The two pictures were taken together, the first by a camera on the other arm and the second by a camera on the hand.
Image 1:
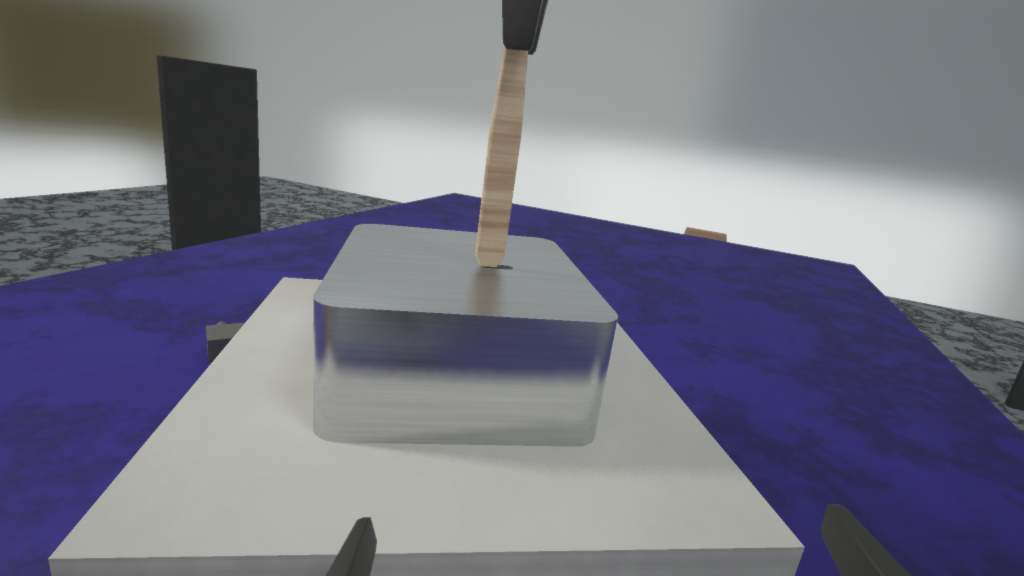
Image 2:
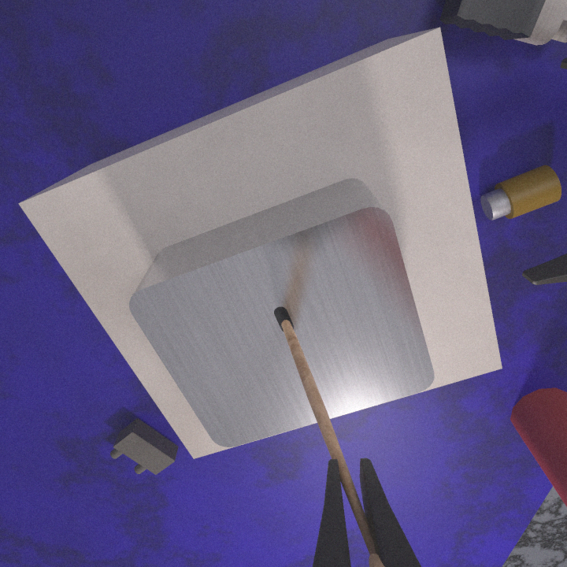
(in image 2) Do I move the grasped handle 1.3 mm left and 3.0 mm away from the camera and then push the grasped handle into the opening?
No. That move goes the wrong way. Swing the grasped handle's tail end 9.3° left and 2.9° away from the camera, pivoting on its leading end. Move the grasped handle 1.3 mm left and 3.0 mm toward the camera. Then slide it straight in.
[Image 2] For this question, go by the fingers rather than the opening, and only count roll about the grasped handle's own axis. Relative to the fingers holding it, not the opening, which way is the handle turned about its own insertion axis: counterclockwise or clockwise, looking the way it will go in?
Counterclockwise
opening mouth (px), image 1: (497, 266)
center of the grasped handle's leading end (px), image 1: (488, 265)
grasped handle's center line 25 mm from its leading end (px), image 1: (496, 201)
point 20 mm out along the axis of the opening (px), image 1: (502, 214)
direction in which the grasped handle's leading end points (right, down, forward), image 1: [-0.13, 0.88, 0.46]
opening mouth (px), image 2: (283, 319)
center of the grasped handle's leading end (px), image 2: (287, 326)
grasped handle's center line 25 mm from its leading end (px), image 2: (300, 361)
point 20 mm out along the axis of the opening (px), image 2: (285, 349)
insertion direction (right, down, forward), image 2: [-0.02, -0.46, 0.89]
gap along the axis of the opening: 0.3 mm
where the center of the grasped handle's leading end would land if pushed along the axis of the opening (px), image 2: (287, 326)
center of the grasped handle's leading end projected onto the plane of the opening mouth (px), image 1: (488, 266)
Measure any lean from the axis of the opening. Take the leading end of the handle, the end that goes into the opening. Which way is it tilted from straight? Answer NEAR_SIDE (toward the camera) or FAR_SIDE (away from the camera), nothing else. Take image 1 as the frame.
FAR_SIDE
